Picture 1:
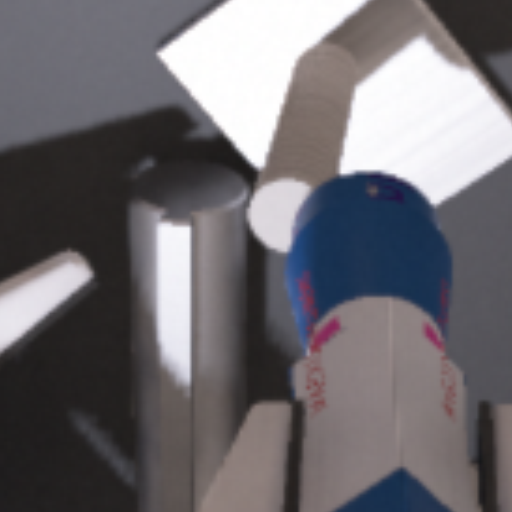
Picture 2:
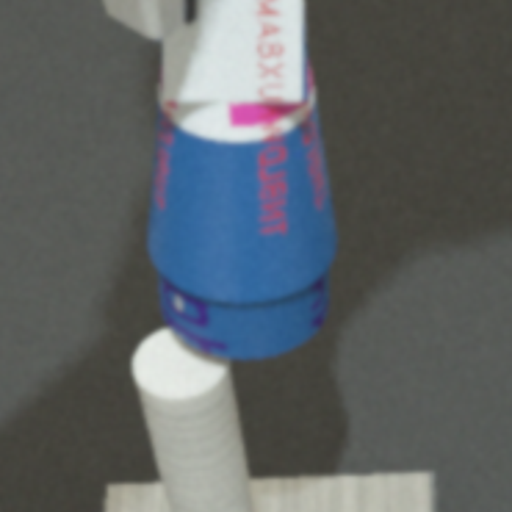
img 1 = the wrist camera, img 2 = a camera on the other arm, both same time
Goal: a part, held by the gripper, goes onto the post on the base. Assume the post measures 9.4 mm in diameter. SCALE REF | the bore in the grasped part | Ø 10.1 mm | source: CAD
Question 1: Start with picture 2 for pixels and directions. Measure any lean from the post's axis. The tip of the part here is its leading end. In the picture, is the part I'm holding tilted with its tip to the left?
Yes

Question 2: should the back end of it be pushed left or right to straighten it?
left

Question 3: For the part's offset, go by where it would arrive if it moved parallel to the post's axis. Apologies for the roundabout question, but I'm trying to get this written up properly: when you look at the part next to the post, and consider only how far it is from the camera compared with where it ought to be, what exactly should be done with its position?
Move it closer to the camera

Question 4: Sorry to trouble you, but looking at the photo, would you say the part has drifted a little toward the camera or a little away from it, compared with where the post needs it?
away

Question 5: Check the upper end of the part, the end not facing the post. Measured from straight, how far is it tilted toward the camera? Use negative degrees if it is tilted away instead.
-4.0°

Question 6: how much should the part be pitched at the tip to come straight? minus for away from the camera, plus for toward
-4.0°

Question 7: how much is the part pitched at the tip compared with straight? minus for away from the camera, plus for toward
+4.0°

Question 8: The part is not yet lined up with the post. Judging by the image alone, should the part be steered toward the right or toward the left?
Toward the left

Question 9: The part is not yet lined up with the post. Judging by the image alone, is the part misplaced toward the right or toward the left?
Toward the right
